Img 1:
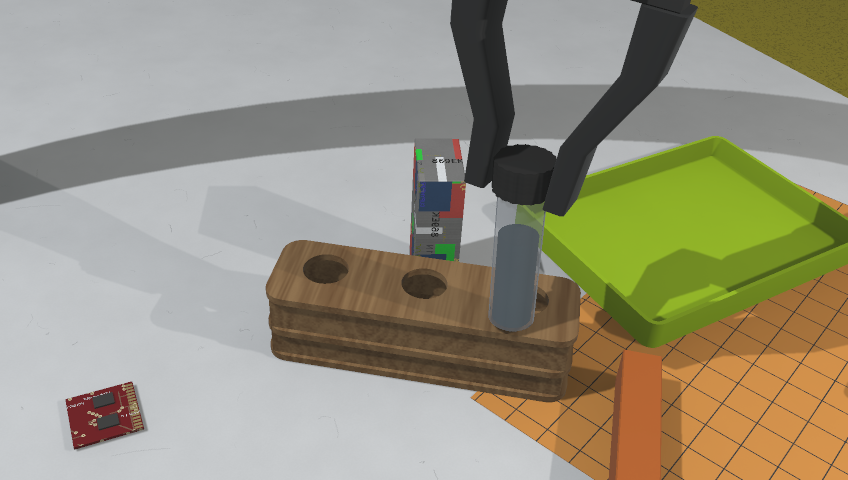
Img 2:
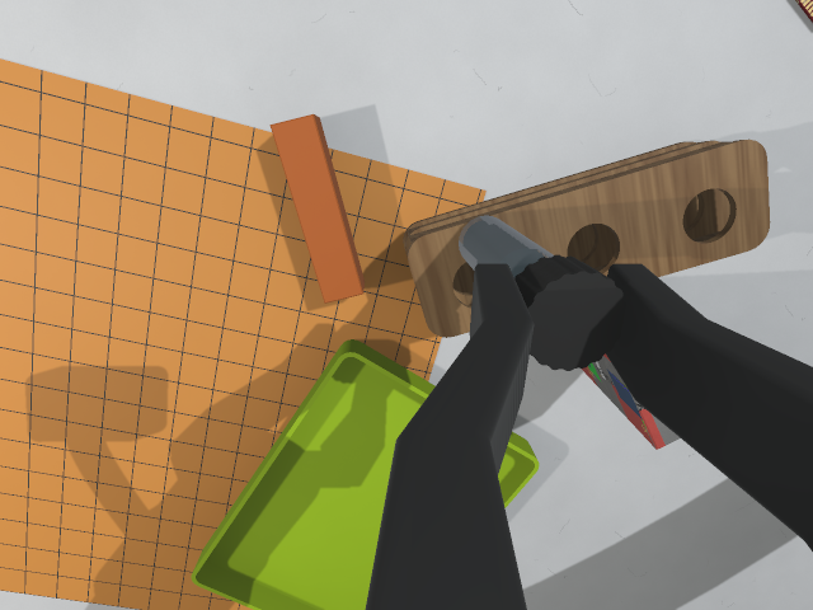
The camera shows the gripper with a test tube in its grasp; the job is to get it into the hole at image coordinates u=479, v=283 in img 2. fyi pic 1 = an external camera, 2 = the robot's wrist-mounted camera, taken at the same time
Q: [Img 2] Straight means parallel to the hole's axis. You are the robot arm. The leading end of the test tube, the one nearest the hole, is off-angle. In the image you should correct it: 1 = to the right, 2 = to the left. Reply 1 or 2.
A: 1
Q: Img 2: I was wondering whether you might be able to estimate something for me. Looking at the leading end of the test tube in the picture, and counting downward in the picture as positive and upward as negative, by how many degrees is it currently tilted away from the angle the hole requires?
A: -3°
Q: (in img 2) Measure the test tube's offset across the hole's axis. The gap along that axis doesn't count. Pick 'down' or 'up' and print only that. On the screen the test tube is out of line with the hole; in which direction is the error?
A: up
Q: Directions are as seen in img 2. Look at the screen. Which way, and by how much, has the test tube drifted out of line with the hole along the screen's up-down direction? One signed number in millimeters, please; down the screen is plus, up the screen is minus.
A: -19.0 mm
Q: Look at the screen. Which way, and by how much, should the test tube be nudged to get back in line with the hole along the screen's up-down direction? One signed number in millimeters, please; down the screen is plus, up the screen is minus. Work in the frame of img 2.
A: +19.0 mm
